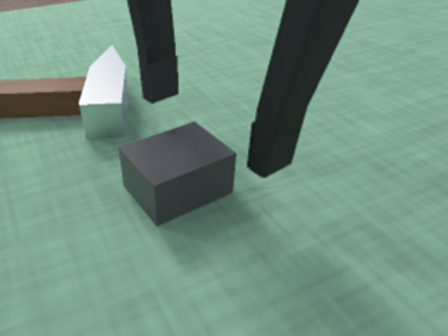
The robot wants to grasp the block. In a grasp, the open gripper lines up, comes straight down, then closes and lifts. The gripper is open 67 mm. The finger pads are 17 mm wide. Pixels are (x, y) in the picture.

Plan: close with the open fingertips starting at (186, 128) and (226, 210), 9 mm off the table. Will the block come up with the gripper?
Yes.
